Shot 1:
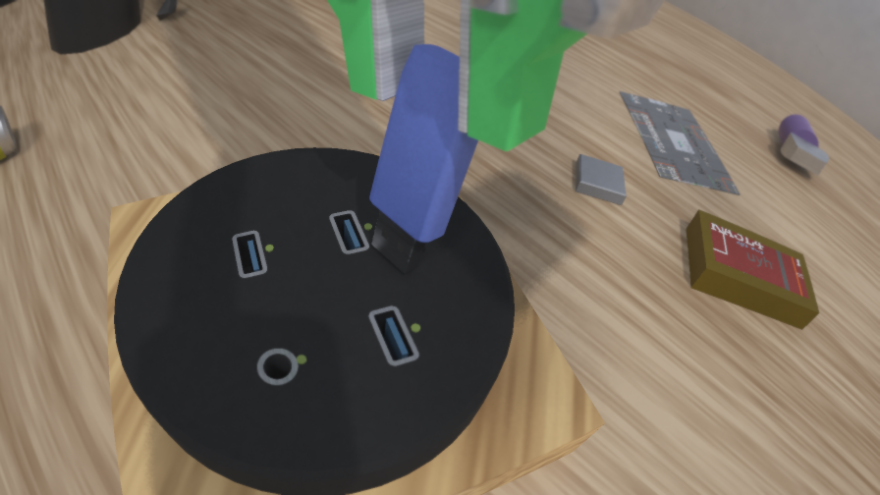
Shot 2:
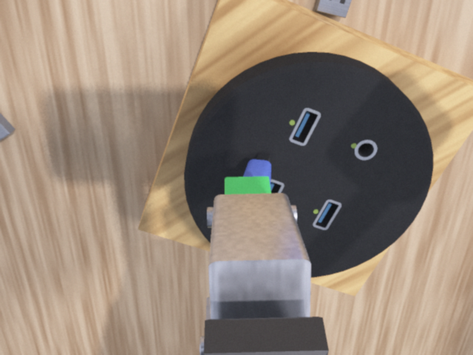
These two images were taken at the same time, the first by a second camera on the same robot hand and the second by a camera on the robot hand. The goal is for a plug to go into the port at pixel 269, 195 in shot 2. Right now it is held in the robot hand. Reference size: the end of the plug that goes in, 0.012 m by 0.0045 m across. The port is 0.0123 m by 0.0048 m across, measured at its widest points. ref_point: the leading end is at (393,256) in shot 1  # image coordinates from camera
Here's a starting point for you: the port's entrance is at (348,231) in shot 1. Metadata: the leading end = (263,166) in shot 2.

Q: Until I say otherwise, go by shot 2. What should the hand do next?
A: Tilt the plug's rear end 12 degrees right, pivoting on its leading end. Roll it 22 degrees clockwise, as seen from its rear end. Move the plug 0.8 mm right and 13.9 mm farther from the camera. Then guide it straight in.

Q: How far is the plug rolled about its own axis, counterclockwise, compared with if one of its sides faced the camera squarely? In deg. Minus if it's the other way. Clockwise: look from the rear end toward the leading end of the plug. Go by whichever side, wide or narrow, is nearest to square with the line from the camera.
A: 13

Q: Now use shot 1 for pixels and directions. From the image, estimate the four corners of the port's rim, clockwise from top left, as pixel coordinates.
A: (333,216), (350,213), (365,246), (346,251)

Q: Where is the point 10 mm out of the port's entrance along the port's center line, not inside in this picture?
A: (349,202)

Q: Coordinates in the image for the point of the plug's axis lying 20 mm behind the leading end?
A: (414,187)

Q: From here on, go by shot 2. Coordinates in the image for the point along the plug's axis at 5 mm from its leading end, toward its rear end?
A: (262,172)

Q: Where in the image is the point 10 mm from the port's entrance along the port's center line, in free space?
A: (271,209)

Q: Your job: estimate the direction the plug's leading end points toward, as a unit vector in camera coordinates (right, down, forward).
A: [0.20, -0.50, 0.85]

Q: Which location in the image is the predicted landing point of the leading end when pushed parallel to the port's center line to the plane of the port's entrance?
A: (263,165)

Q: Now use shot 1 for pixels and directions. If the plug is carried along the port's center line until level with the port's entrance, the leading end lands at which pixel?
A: (393,258)
